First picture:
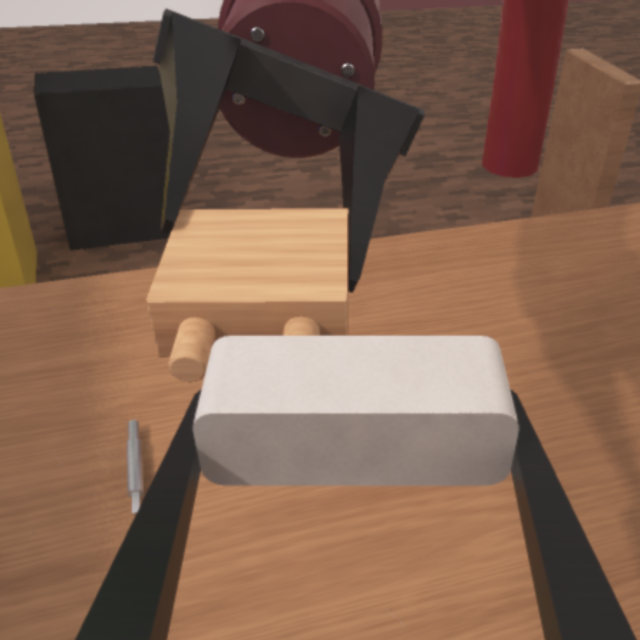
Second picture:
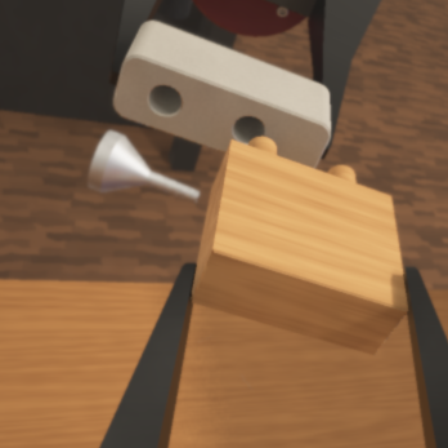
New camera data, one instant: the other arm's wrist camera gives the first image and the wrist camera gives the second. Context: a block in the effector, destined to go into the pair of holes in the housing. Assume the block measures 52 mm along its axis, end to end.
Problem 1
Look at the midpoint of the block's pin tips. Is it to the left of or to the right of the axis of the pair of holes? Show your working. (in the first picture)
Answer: Tip at (242, 369), pair of holes at (377, 371)
Gap along the axis ≈ 2.7 mm
Pushed straight in, it lands at (241, 378)
Its miss has a component of 134.9 px left
Scale that way ≈ 5.14 px/mm
Offset = 134.9 / 5.14 = 26.2 mm
=> left
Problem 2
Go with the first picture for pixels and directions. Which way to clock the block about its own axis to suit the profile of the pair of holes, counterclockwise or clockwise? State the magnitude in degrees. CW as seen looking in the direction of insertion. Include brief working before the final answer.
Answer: Across its tip, its midline runs from (168, 370) to (317, 369)
Matched to the pair of holes, that would run from (168, 369) to (317, 369)
So it's rolled about 0°
=> 0°
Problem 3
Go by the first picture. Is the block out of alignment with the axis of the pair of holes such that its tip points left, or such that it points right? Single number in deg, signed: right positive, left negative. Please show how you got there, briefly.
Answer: Tip at (242, 369)
50 mm back along its center line: (265, 238)
If it were straight, that would be at (266, 238)
The difference has a component of 0.8 px left
At about 4.01 px/mm, that's 0.8 / 4.01 = 0.2 mm
Its tail end leans asin(0.2 / 50) = 0° that way
=> 0
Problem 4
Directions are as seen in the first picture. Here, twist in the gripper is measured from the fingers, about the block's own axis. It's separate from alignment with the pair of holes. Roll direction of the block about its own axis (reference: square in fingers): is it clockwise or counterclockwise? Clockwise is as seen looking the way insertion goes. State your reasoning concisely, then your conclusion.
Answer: Across its tip, its midline runs from (168, 370) to (317, 369)
Square in the fingers, that would run from (169, 348) to (313, 389)
So it's rolled about 22° clockwise
=> clockwise
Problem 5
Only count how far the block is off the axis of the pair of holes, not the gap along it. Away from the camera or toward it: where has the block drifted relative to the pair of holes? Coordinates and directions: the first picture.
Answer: Away from it
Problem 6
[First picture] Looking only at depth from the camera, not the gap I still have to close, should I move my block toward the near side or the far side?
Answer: Toward the near side.
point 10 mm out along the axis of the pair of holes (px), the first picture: (376, 339)
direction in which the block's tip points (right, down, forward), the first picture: [0.00, 0.63, -0.78]
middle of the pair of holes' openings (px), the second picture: (207, 116)
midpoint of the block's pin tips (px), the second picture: (301, 162)
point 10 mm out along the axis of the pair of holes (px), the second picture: (202, 137)
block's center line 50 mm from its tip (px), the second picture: (299, 301)
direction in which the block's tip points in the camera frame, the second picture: [0.02, -0.65, 0.76]
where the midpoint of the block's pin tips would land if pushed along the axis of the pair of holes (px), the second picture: (302, 156)
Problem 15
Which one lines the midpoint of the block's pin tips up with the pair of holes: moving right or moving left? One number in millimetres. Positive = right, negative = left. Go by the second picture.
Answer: -25.3
